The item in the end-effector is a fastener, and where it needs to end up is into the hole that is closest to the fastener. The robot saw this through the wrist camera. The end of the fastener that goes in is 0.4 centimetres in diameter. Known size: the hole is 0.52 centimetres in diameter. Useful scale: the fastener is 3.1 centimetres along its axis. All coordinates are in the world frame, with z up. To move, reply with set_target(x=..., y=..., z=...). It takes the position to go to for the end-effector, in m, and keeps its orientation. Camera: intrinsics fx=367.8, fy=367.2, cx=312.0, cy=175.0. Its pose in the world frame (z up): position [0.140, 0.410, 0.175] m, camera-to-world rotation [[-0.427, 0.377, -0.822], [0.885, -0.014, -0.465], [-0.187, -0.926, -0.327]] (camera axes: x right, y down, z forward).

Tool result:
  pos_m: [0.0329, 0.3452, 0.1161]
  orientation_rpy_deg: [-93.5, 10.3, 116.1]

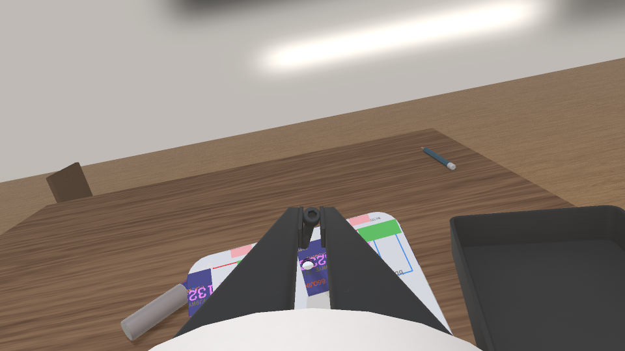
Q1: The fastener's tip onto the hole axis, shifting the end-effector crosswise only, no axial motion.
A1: set_target(x=0.0368, y=0.3477, z=0.1130)
